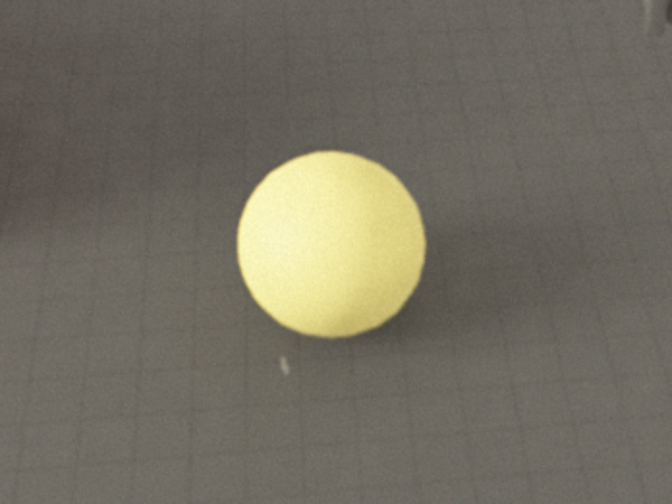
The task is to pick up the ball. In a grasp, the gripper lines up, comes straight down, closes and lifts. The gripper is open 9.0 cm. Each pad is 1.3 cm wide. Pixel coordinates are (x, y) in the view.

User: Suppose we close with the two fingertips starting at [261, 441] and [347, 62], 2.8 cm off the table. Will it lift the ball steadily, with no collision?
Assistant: No.
